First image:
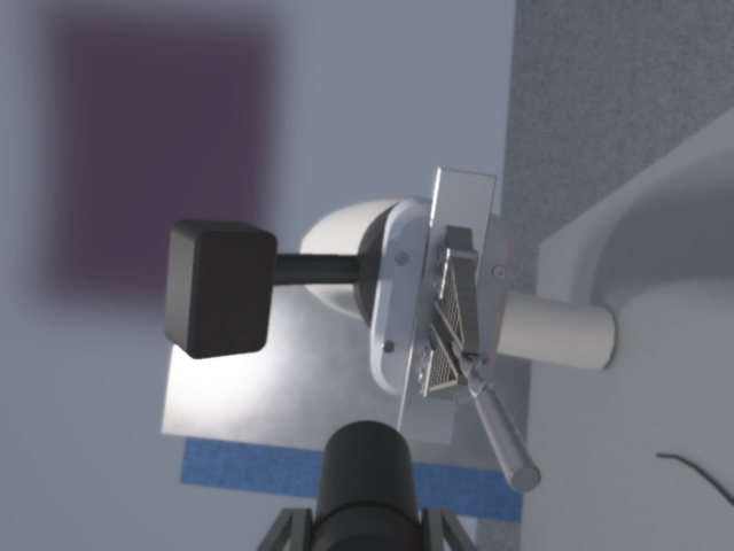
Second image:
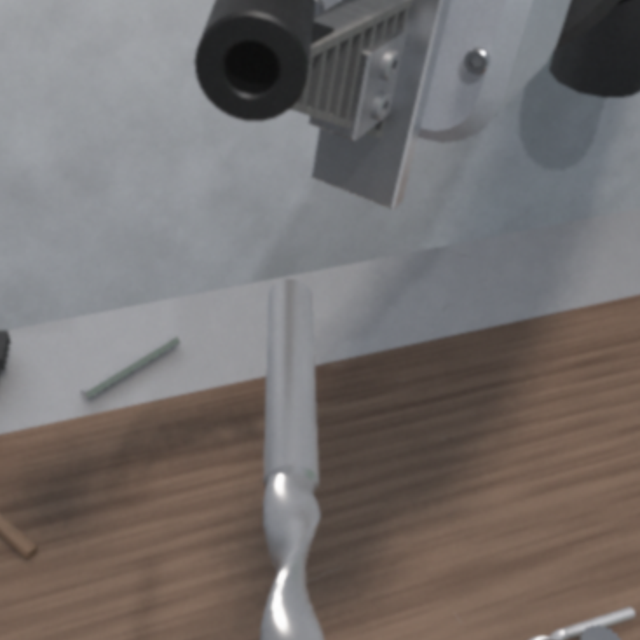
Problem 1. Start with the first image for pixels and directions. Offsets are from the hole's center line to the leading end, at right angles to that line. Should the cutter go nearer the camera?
Yes
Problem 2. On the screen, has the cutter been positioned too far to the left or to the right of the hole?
It has been positioned too far to the right.
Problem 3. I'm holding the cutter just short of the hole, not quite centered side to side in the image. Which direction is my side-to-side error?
Rightward.
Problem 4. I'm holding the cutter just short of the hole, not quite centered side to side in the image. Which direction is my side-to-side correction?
Leftward.
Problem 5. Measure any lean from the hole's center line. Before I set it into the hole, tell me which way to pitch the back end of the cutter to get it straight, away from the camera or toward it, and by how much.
Toward the camera by 4°
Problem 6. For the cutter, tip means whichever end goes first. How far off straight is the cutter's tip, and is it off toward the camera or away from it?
4°, toward the camera
